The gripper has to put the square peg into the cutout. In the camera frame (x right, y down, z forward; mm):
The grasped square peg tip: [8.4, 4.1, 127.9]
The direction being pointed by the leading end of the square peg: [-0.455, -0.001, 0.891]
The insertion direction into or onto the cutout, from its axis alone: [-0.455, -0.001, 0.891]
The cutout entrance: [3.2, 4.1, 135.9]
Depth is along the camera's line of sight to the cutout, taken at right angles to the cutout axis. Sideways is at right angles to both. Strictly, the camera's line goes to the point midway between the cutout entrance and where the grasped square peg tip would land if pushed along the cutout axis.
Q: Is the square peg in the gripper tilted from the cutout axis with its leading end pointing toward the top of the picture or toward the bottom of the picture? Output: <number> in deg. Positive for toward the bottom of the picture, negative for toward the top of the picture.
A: 0.0
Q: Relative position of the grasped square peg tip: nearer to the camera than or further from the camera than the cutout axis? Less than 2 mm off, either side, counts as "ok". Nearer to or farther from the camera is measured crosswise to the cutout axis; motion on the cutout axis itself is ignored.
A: ok
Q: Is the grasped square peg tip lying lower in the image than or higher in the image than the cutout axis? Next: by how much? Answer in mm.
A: higher, 0.1 mm
